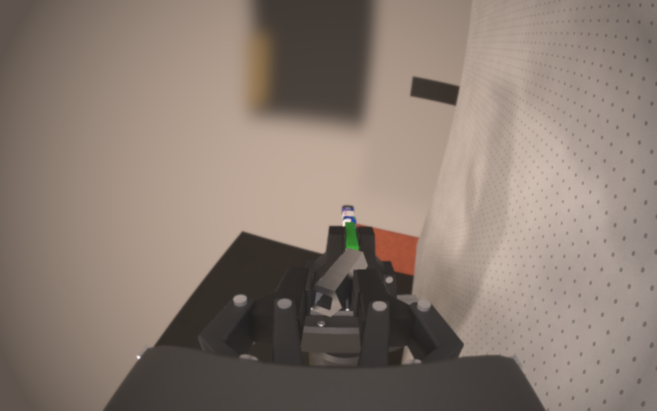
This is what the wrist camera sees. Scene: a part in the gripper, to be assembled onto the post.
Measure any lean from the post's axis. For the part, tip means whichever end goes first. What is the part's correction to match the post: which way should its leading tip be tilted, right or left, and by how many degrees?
Left, 21.0 degrees

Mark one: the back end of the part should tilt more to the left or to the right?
right

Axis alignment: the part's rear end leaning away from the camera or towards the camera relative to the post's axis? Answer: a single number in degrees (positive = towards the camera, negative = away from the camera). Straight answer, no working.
5.1

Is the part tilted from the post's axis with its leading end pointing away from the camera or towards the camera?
away

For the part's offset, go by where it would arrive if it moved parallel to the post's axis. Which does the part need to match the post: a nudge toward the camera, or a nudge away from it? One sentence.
It needs a nudge away from the camera.

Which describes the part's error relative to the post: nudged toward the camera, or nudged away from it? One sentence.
It's nudged toward the camera.

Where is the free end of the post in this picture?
(352, 251)

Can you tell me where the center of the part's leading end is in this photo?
(353, 261)

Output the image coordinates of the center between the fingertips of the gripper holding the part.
(332, 281)

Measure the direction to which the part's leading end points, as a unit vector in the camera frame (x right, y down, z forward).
[0.39, -0.25, 0.89]

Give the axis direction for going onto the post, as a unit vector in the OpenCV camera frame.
[0.03, -0.30, 0.95]

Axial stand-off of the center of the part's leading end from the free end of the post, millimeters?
13 mm

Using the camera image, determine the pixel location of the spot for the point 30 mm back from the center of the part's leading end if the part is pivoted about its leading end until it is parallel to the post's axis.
(357, 298)

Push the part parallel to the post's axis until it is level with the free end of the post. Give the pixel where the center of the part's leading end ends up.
(352, 248)
